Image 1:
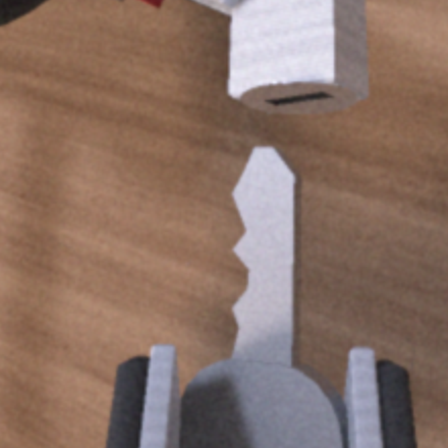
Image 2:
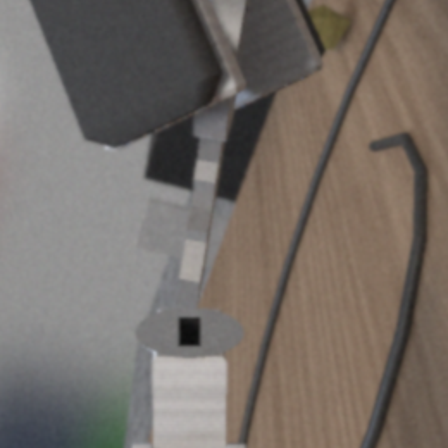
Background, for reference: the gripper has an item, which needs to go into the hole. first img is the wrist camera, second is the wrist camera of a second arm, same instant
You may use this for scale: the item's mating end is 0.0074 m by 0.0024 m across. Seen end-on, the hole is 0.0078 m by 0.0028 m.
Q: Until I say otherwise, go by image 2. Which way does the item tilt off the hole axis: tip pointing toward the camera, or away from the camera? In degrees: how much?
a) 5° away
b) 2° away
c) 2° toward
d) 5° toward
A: a
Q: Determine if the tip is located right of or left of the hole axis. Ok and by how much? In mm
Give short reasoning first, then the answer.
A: Tip at (187,304), hole at (189,331)
Gap along the axis ≈ 5.2 mm
Pushed straight in, it lands at (187,346)
Its miss has a component of 1.7 px left
Scale that way ≈ 8.24 px/mm
Offset = 1.7 / 8.24 = 0.2 mm
So: Left, 0.2 mm
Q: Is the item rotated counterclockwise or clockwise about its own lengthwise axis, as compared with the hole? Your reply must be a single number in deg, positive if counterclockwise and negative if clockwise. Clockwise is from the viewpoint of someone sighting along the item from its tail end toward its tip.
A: -7
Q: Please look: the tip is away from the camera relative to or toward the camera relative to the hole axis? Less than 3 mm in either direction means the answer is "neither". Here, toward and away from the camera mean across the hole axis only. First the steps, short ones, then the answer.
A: Image 2: tip at (187,304), hole at (189,331)
Image 1: tip at (267,148), hole at (299,98)
Let g be the gap along the axis, d the offset away from image 2's camera, and s the offset to the right in image 2
s ≈ -0.2 mm
In image 2 it looks 3.0 mm out along the axis: 0.9 g + 0.43 d = 3.0
In image 1 it looks -3.5 mm across the axis (right is positive): 0.87 d + 0.5 s = -3.5
Solving: g = 5.2 mm, d = -3.9 mm
So: Toward
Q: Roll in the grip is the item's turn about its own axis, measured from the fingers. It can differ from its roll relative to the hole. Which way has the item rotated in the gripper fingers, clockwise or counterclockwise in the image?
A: Counterclockwise
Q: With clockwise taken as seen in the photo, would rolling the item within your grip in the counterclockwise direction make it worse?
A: Yes
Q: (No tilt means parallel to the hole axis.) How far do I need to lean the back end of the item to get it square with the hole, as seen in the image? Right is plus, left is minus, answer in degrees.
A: -8°
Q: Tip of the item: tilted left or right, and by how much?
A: Left by 8°
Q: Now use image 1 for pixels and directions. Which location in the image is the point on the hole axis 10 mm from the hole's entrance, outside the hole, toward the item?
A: (299,189)
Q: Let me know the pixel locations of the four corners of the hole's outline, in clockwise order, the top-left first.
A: (263,100), (323,91), (335,97), (275,105)
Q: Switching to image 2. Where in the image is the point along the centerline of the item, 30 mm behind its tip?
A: (224,57)
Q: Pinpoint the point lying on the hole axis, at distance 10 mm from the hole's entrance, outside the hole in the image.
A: (189,253)
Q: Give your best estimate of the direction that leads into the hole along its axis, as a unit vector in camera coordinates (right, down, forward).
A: [0.00, 0.99, 0.10]
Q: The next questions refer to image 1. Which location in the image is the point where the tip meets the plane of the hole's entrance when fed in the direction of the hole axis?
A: (268,102)
